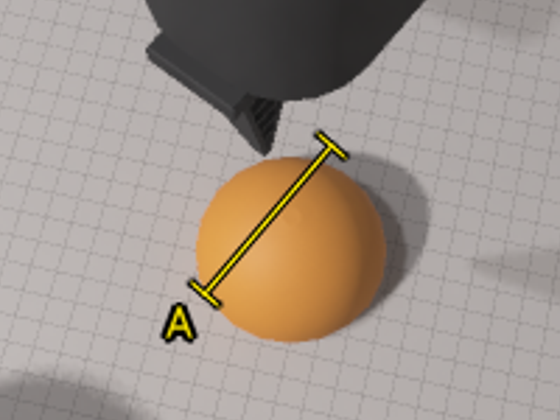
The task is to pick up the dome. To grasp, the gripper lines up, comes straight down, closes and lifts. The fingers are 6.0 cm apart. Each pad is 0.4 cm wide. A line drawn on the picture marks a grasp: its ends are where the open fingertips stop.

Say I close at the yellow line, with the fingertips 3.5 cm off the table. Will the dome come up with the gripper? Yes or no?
No
